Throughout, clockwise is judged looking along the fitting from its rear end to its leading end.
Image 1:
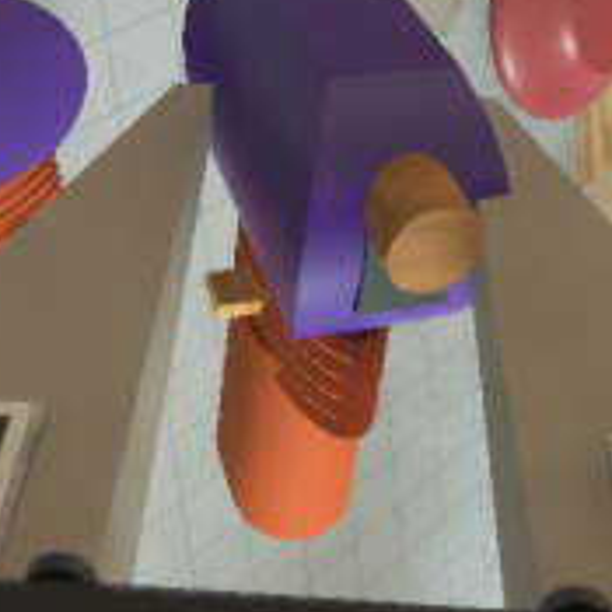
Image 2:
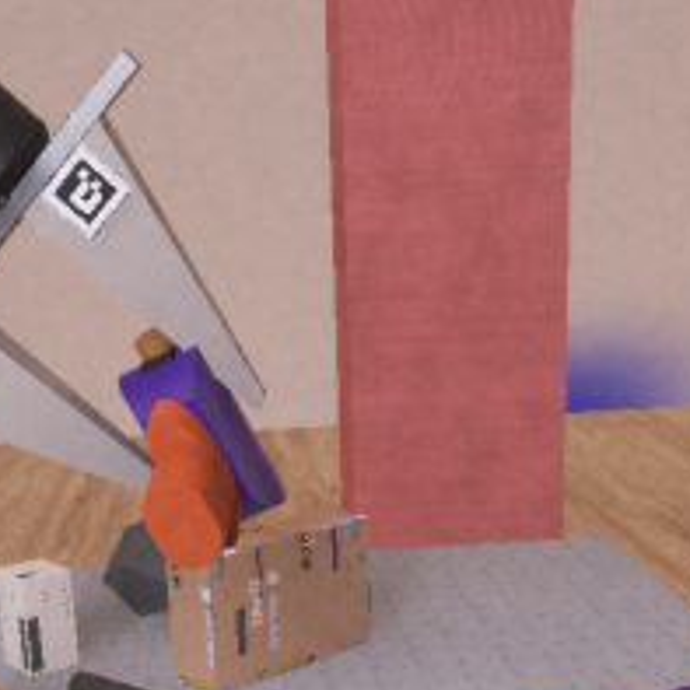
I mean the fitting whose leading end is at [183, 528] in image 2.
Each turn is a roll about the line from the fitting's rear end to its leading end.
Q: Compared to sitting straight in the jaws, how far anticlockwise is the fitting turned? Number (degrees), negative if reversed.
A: 21

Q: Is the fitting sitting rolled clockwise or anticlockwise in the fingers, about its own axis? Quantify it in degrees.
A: anticlockwise, 21°
